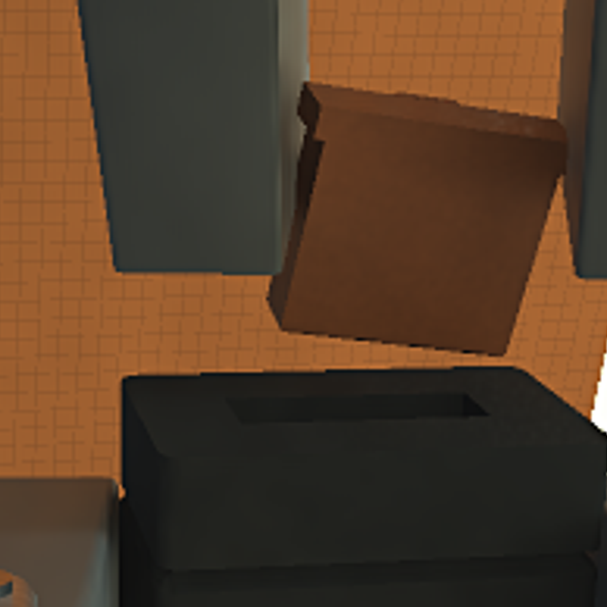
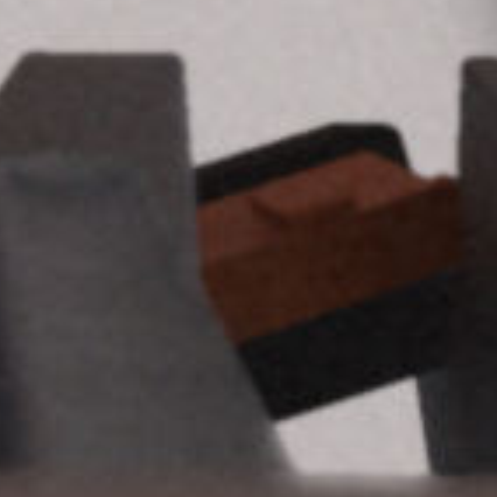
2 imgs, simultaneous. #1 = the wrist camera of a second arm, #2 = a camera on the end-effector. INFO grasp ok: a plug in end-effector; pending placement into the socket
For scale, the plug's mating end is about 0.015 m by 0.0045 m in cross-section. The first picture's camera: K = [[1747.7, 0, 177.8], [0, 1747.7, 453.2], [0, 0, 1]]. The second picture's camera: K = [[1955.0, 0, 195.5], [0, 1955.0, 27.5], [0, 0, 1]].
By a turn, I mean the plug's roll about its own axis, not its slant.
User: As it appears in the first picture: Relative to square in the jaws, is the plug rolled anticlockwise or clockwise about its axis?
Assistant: anticlockwise

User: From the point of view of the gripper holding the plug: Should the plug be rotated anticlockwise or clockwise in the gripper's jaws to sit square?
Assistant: clockwise

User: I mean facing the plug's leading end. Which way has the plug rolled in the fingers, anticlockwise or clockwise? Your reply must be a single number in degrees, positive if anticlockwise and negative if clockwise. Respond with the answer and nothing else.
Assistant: -17
